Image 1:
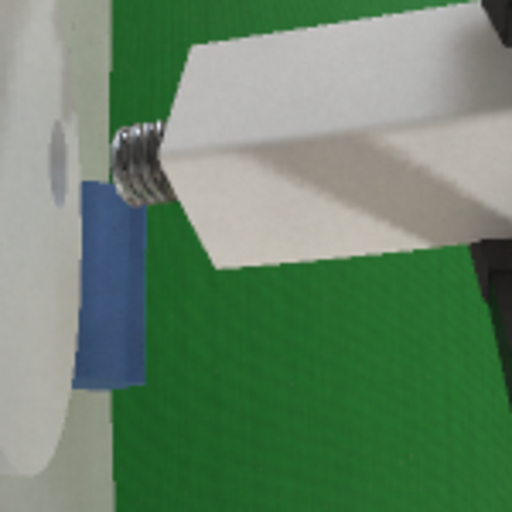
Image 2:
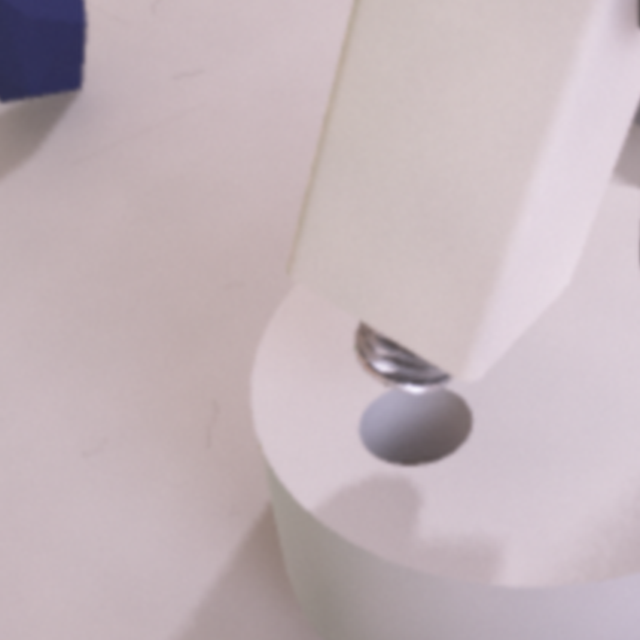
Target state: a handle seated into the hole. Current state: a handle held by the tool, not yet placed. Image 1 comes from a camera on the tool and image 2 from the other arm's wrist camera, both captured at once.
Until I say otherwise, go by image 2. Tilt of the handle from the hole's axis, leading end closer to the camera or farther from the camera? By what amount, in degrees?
Farther, 2°

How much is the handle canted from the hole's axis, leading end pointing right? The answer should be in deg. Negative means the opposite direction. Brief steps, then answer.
Leading end at [405, 357]
50 mm back along its center line: [495, 76]
If it were straight, that would be at [364, 67]
The difference has a component of 127.8 px right
At about 7.88 px/mm, that's 127.8 / 7.88 = 16.2 mm
Its tail end leans asin(16.2 / 50) = 19° that way, so its leading end points left
Final answer: -19
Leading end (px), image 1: [127, 165]
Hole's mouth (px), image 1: [58, 164]
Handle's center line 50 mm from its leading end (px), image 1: [384, 134]
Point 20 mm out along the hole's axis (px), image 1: [162, 163]
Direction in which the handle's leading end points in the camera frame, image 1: [-0.95, 0.16, 0.26]
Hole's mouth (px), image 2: [415, 424]
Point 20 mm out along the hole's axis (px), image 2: [401, 324]
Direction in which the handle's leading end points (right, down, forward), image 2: [-0.23, 0.75, 0.62]
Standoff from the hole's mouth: 13.4 mm
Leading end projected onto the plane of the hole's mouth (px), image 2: [414, 422]
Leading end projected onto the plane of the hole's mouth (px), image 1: [58, 166]

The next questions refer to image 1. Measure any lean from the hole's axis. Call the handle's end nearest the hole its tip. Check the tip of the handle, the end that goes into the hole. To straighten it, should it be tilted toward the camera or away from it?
Toward the camera

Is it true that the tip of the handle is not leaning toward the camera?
Yes
